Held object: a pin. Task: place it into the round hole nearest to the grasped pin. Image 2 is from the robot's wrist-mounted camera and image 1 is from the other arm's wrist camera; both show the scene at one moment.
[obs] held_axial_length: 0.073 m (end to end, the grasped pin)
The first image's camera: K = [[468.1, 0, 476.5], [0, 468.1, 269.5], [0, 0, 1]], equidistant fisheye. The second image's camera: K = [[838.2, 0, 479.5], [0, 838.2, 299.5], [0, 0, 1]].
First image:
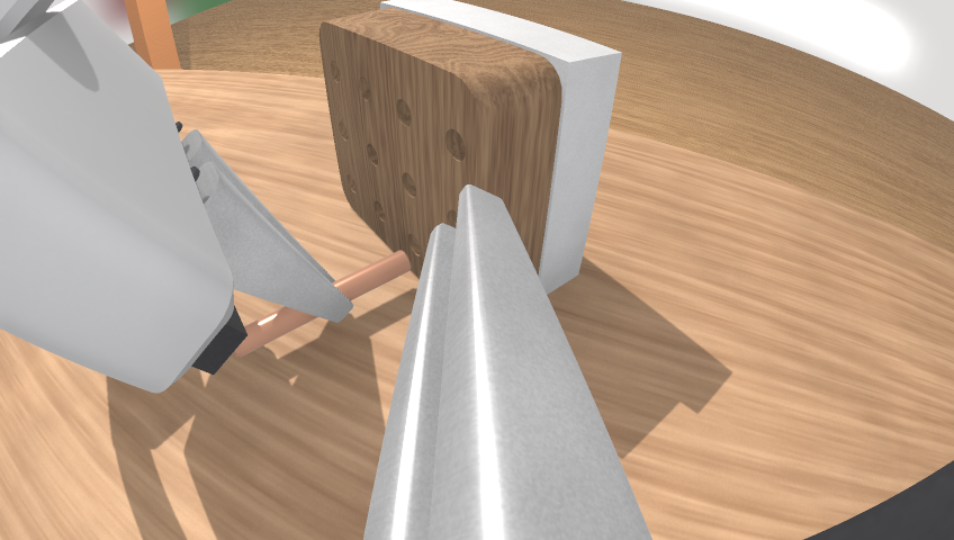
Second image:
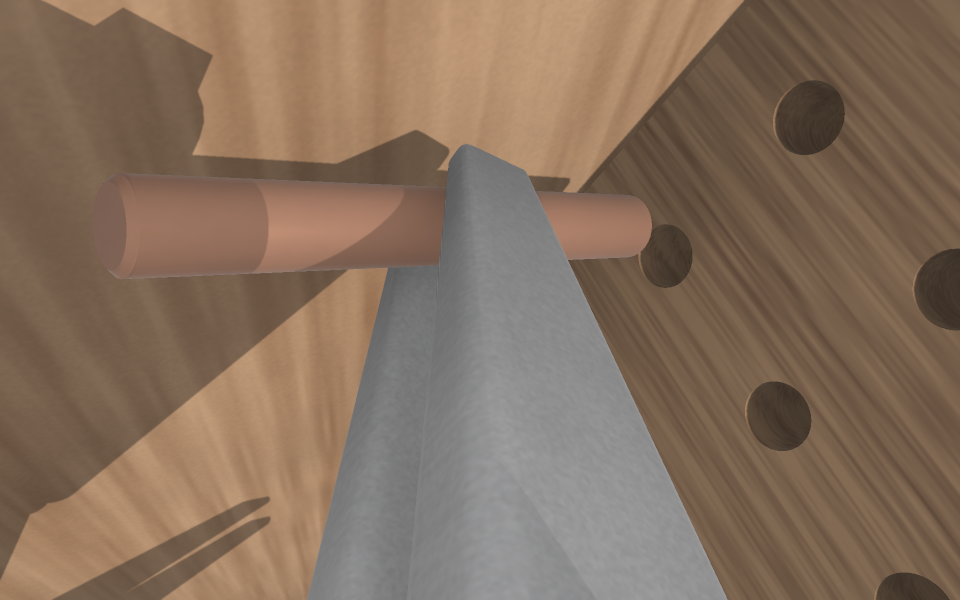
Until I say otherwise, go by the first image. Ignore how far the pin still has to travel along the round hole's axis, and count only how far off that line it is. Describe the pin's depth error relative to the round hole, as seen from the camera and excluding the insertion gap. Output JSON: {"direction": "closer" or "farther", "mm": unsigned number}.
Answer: {"direction": "farther", "mm": 4.1}

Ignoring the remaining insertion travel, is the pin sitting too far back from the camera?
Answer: Yes.

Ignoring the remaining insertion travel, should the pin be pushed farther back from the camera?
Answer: No.

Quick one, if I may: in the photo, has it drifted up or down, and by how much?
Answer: Down, 3.8 mm
